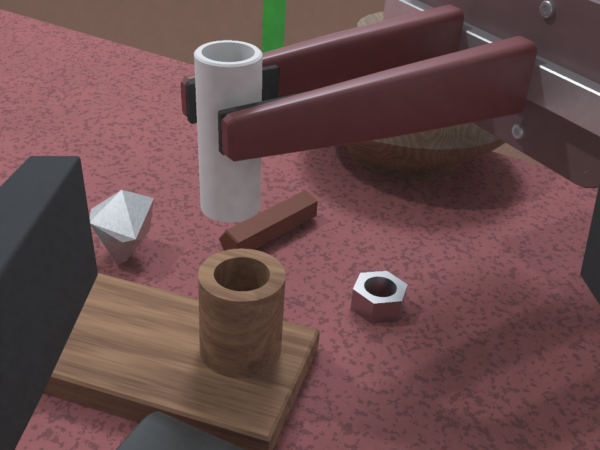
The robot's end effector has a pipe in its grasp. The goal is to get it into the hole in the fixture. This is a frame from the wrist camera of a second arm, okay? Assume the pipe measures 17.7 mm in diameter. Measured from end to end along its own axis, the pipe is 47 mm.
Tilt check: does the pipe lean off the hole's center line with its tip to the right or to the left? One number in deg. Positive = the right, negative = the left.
1.1
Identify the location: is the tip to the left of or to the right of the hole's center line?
Left
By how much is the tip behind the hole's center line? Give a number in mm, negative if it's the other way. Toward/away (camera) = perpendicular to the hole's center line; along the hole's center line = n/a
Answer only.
-2
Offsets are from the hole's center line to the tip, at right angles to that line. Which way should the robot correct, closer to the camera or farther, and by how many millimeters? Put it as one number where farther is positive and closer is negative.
+2 mm
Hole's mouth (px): [242, 273]
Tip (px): [230, 205]
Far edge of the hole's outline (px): [242, 257]
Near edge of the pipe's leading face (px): [230, 222]
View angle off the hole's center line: 52.7°
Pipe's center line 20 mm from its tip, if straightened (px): [231, 145]
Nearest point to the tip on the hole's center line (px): [243, 202]
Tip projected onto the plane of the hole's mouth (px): [230, 277]
